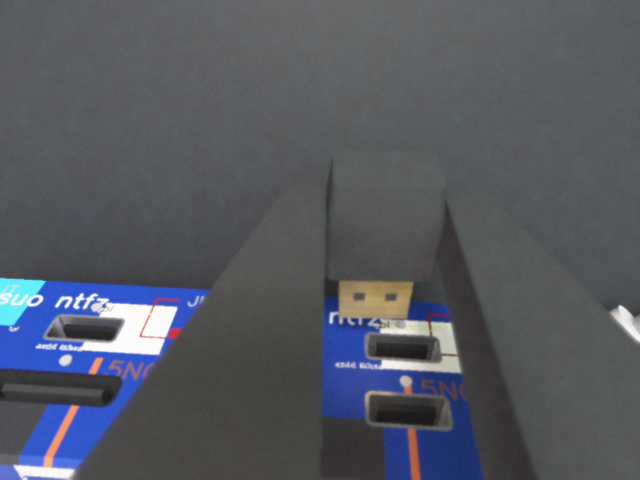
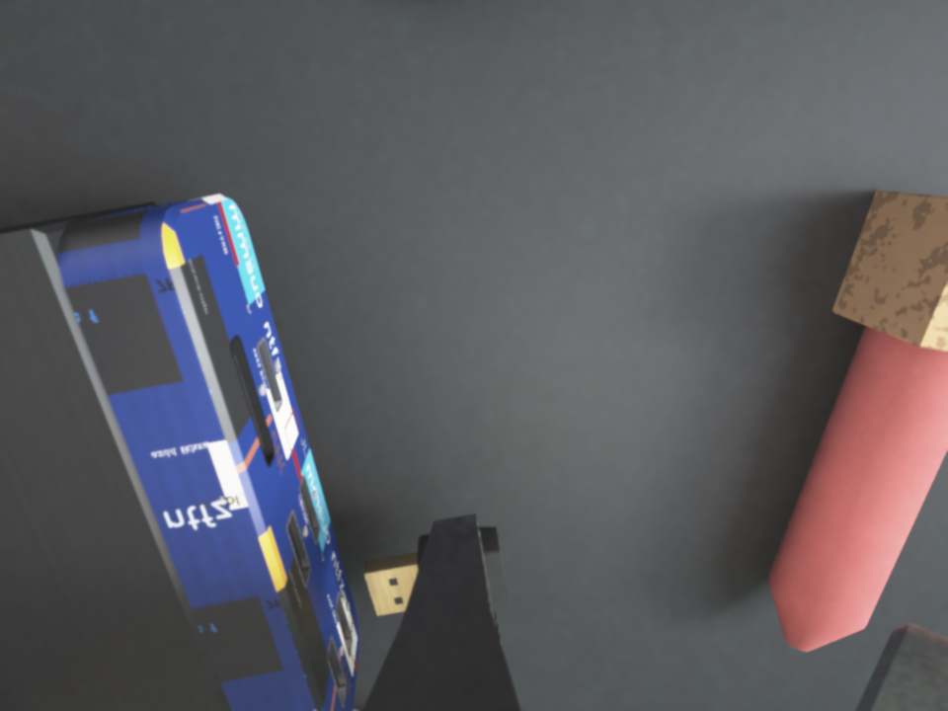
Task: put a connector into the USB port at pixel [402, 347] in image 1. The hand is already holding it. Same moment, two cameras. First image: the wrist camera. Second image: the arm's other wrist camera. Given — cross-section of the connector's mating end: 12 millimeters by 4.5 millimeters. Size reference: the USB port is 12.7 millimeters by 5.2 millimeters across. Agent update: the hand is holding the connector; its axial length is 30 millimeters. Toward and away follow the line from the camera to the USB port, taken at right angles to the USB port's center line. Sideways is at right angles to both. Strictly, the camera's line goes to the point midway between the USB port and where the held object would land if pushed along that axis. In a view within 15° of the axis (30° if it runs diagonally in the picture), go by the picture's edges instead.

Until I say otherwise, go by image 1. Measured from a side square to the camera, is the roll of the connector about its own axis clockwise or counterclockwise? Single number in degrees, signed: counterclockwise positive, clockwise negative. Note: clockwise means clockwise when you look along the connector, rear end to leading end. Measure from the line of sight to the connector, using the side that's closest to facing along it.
8

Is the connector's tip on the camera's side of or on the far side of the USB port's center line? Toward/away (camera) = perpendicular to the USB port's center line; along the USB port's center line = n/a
Far side

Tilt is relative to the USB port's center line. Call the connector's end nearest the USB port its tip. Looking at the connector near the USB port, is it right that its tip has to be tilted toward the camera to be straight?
Yes

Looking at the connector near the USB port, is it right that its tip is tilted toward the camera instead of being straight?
No

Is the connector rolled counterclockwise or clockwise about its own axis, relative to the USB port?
Counterclockwise
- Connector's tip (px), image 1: (371, 309)
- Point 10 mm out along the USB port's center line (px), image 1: (409, 309)
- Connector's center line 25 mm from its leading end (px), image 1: (384, 195)
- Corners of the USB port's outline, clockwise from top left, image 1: (367, 334), (435, 338), (439, 361), (368, 356)
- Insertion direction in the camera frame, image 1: [-0.01, 0.78, 0.62]
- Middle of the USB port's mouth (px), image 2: (344, 624)
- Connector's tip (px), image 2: (371, 588)
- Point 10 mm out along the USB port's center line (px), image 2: (388, 615)
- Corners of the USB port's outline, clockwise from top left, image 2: (338, 593), (351, 637), (349, 655), (335, 609)
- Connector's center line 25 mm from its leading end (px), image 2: (482, 569)
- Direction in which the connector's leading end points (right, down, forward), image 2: [-0.98, 0.18, 0.01]
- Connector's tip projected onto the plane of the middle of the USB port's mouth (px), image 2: (338, 594)
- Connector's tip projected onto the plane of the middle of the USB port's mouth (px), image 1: (368, 336)
